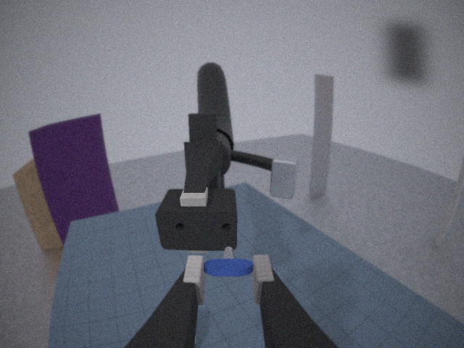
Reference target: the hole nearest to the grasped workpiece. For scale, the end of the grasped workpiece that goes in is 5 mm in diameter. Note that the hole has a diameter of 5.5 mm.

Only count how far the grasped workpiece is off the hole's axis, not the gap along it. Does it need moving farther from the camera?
No.
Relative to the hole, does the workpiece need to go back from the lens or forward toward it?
Forward toward the lens, 2.9 mm.
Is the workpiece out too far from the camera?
Yes
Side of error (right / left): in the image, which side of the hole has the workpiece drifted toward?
Right
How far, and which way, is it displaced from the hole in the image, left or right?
1.3 mm right
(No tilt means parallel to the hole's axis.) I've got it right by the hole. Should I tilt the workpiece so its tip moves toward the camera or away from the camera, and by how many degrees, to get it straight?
Tip toward the camera, 24°
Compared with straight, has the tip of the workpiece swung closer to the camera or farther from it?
farther
